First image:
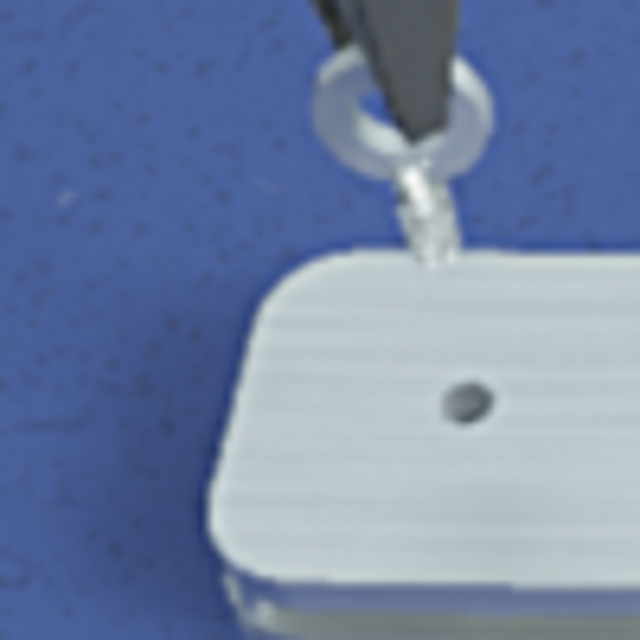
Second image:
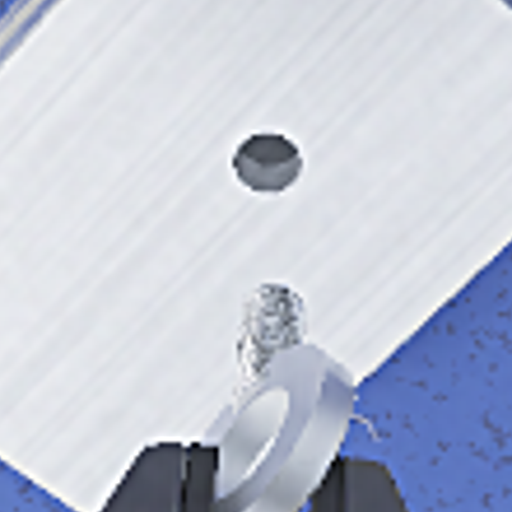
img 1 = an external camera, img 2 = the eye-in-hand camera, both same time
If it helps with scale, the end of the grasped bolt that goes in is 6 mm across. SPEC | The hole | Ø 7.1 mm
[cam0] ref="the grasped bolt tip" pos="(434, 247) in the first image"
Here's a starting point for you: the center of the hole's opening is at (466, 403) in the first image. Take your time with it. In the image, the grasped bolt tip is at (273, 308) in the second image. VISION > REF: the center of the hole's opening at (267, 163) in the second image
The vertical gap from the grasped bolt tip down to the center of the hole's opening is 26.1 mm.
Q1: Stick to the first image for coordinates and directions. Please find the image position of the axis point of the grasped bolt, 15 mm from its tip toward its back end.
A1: (413, 161)
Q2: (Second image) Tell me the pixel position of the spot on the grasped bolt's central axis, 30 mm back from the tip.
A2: (257, 503)
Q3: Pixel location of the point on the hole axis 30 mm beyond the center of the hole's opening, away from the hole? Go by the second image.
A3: (253, 320)
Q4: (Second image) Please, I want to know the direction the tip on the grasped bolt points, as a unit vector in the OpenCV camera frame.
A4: [0.06, -0.44, 0.90]
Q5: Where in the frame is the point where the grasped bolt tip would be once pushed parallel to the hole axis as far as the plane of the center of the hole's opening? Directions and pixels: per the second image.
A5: (283, 173)
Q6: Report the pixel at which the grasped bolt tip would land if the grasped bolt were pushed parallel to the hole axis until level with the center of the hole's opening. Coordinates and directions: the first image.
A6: (467, 391)
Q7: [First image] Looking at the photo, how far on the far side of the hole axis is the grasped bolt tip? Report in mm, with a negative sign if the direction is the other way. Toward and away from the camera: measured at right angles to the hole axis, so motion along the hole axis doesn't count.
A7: 1.9
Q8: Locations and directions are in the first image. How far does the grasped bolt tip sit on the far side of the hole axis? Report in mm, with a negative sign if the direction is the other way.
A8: 1.9
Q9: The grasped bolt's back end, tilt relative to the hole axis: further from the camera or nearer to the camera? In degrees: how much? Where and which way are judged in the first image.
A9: 0 degrees
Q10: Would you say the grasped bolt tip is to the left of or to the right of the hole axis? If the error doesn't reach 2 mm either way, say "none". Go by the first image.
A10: none
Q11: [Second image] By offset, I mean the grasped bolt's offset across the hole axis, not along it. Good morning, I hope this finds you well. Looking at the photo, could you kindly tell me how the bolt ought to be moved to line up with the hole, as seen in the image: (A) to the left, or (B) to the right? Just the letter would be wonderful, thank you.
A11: A
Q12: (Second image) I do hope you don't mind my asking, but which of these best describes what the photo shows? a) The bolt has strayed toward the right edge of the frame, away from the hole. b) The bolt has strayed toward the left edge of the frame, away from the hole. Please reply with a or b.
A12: a
